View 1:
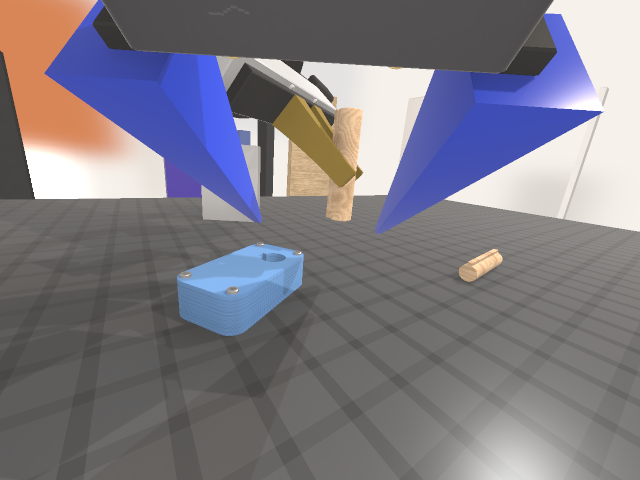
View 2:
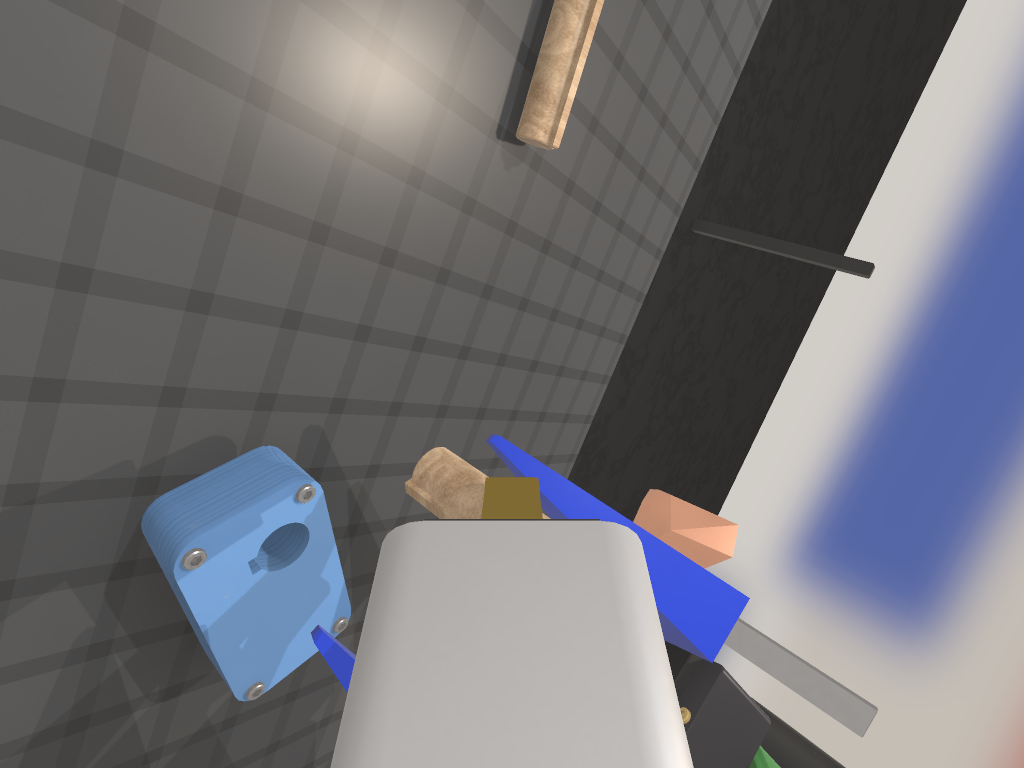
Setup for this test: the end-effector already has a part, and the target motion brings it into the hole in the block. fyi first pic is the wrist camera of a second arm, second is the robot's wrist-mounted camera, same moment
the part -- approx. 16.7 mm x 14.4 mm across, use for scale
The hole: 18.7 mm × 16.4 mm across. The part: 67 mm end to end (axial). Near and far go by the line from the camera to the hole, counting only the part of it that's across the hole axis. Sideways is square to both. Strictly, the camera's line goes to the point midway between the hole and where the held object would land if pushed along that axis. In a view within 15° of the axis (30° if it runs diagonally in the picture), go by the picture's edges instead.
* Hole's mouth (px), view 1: (273, 257)
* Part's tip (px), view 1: (340, 219)
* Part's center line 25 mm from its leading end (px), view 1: (343, 181)
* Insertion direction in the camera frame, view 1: [-0.07, 0.96, 0.27]
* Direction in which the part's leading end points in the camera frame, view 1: [-0.07, 0.96, 0.27]
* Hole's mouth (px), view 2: (284, 547)
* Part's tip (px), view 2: (430, 468)
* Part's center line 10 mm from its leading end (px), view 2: (454, 486)
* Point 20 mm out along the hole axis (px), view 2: (321, 586)
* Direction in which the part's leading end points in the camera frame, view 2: [-0.74, -0.39, 0.55]
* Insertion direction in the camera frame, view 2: [-0.74, -0.39, 0.55]
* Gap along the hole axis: 27.5 mm
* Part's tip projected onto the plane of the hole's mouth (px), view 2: (372, 426)
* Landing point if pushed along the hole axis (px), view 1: (336, 257)
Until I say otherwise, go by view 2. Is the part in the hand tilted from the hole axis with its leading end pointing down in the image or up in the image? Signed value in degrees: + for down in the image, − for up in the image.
0
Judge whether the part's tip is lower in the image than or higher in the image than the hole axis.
Higher
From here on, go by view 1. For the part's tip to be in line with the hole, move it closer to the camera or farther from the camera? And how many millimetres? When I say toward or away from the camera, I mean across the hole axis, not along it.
7.6 mm closer
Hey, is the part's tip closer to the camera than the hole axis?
No
